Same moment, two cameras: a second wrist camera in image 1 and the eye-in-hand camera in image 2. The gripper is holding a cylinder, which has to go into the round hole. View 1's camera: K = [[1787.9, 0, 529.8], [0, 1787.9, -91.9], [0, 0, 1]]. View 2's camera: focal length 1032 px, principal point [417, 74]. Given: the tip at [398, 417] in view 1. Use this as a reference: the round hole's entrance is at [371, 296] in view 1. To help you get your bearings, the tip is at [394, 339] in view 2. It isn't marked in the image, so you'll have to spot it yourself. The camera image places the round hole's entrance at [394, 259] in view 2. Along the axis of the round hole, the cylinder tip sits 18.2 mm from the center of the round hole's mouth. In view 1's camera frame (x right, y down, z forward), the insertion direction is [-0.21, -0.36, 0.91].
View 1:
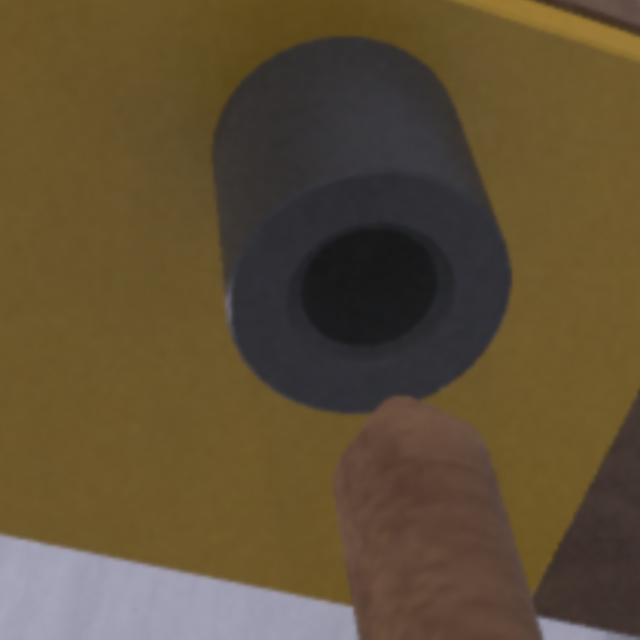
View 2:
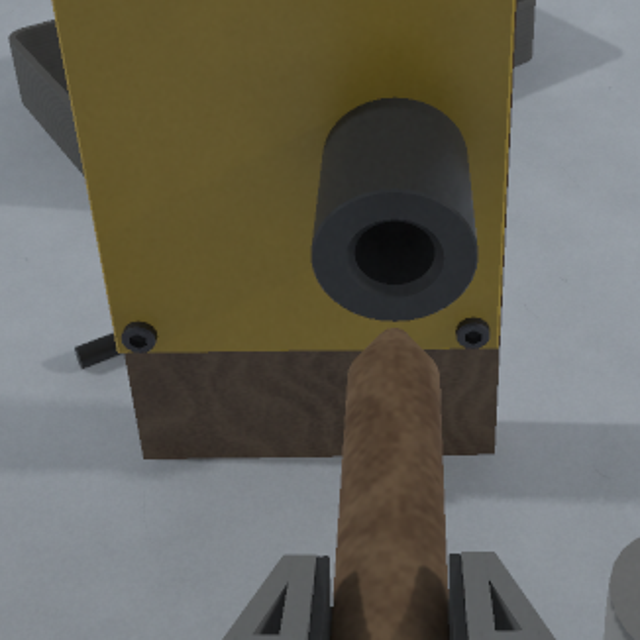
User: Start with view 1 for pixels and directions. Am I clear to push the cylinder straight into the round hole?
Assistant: Yes. It's lined up and straight, so guide it straight in.
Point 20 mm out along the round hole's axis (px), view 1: [402, 430]
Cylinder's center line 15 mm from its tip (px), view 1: [427, 539]
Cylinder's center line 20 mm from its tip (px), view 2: [392, 450]
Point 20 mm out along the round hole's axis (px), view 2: [394, 348]
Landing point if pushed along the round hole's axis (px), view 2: [394, 259]
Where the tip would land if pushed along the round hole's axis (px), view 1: [371, 296]
